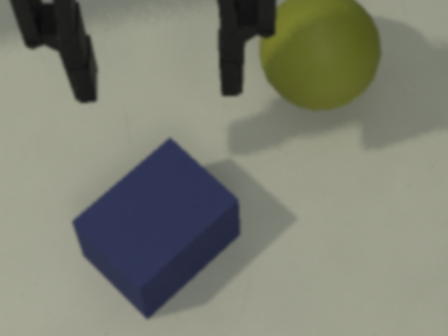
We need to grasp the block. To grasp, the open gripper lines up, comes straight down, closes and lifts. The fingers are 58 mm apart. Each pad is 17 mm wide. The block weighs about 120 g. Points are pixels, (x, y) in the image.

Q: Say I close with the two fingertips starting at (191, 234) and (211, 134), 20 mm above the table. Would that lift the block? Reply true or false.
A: false
